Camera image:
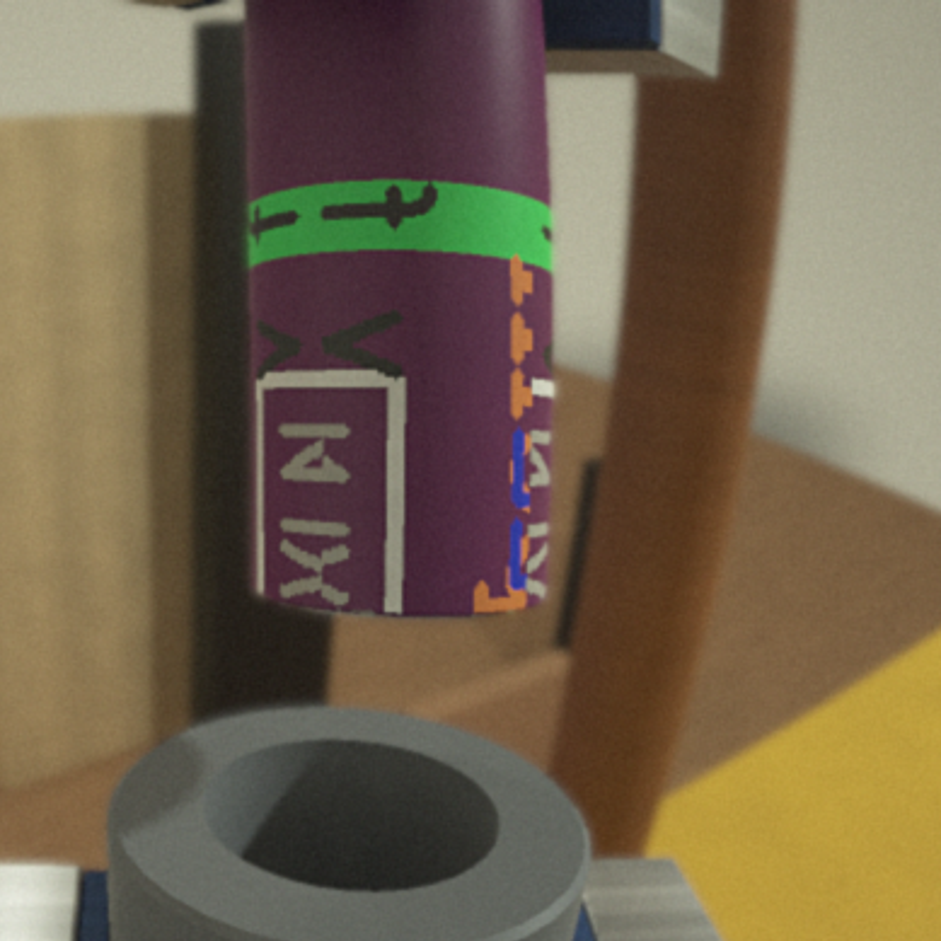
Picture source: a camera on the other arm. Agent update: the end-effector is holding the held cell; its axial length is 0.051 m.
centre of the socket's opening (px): (351, 806)
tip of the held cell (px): (398, 595)
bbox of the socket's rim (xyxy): [202, 739, 498, 891]
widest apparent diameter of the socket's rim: 298 px
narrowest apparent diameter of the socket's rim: 150 px
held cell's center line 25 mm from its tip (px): (395, 84)
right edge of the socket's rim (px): (499, 821)
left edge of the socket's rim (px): (204, 791)
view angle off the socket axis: 60.3°
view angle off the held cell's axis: 81.0°
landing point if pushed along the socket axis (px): (381, 779)
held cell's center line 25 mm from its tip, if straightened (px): (425, 65)
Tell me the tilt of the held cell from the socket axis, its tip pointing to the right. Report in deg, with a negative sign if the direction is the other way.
+3.0
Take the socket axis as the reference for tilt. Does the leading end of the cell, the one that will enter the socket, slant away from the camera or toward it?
toward
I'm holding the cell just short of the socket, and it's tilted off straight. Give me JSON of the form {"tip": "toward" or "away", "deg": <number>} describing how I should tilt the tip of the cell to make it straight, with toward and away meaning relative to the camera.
{"tip": "away", "deg": 9.5}
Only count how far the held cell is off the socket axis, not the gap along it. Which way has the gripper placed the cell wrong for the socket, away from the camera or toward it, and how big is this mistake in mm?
Away from the camera, 3.1 mm.
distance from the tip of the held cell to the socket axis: 3.4 mm
